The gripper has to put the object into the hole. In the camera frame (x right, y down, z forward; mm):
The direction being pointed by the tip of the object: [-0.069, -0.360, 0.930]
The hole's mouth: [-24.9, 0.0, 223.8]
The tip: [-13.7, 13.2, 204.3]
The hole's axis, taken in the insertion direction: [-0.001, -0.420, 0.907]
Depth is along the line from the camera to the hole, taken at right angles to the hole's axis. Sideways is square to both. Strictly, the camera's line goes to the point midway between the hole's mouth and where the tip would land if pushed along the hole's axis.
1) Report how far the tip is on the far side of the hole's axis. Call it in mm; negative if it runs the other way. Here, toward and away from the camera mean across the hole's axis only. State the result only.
2
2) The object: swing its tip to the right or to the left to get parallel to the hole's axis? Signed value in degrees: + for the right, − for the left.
3
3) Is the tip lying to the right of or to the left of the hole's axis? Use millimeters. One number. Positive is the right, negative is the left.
12
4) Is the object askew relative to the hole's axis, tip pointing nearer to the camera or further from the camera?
Further
